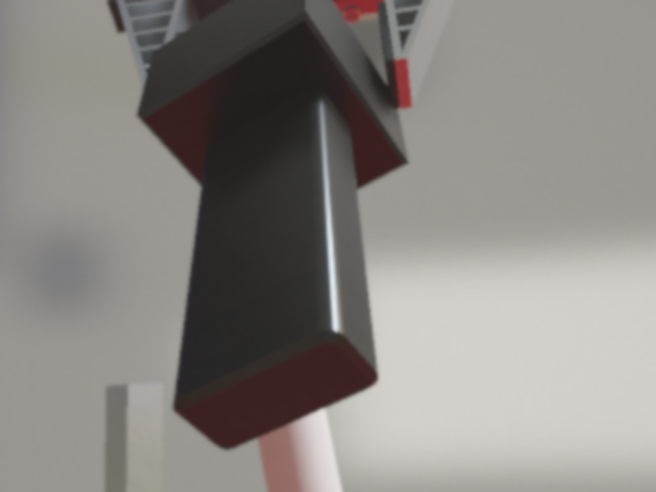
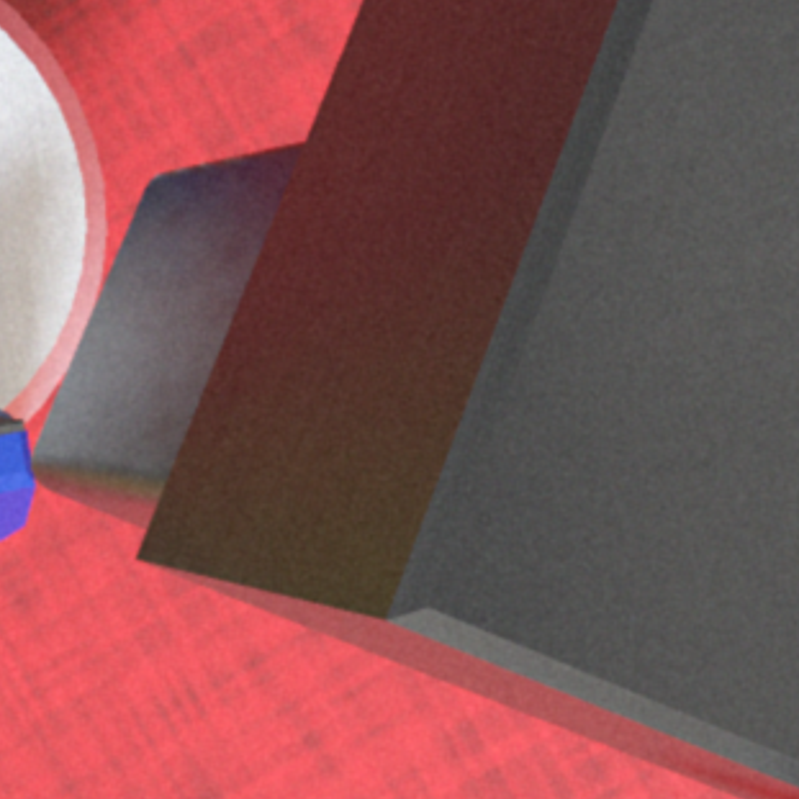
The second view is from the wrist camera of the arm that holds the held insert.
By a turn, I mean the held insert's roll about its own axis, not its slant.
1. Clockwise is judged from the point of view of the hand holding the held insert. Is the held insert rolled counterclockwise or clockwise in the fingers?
clockwise
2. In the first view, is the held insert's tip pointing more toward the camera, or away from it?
toward
